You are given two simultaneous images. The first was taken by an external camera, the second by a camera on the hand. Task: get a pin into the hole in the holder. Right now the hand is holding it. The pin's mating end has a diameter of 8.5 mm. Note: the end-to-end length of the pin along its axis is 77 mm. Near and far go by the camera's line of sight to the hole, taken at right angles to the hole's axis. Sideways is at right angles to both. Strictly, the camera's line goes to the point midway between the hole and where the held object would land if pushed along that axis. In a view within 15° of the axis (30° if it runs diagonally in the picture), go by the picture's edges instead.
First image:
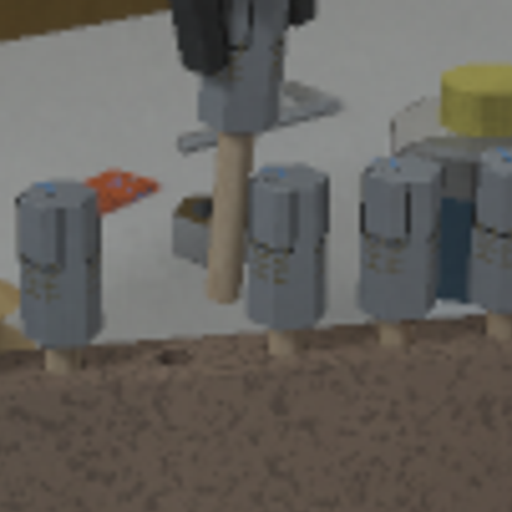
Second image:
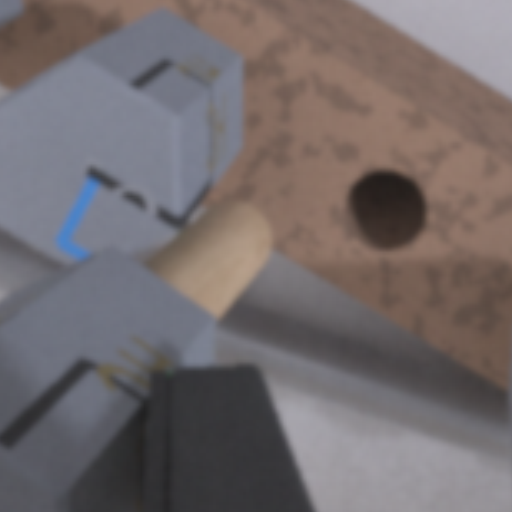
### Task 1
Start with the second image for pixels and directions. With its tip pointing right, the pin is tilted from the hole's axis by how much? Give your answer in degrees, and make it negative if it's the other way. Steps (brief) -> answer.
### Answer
Tip at (232, 239)
50 mm back along its center line: (82, 391)
If it were straight, that would be at (126, 421)
The difference has a component of 51.5 px left
At about 13.73 px/mm, that's 51.5 / 13.73 = 3.8 mm
Its rear end leans asin(3.8 / 50) = 4° that way, so its tip points right
Final answer: +4
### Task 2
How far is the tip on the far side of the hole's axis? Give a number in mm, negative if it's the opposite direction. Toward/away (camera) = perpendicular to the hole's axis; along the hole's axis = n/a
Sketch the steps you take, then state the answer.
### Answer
The second image: tip at (232, 239), hole at (384, 211)
The first image: tip at (223, 296), hole at (175, 356)
Let g be the gap along the axis, d the offset away from the second image's camera, and s the offset to the right in the second image
s ≈ -14.1 mm
In the second image it looks 6.2 mm out along the axis: 0.25 g + 0.95 d + 0.18 s = 6.2
In the first image it looks 14.1 mm out along the axis: 0.91 g + 0.4 d - 0.13 s = 14.1
Solving: g = 10.7 mm, d = 6.4 mm
Final answer: +6.4
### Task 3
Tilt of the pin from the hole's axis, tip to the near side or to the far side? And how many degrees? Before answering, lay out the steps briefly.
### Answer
If it were straight, the pin would be seen about 18° from end-on
It's seen about 18° from end-on
Its rear end leans 18 - 18 = 0°
Final answer: 0 degrees
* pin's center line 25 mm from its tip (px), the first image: (231, 196)
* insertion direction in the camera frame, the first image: [0.03, 0.87, 0.49]
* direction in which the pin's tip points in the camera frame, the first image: [-0.05, 0.87, 0.49]
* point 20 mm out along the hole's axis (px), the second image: (373, 261)
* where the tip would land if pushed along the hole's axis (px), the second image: (247, 215)
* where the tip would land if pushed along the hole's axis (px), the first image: (223, 337)
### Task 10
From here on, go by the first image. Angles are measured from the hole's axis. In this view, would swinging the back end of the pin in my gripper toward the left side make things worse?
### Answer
No
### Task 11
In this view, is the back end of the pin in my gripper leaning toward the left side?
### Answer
No
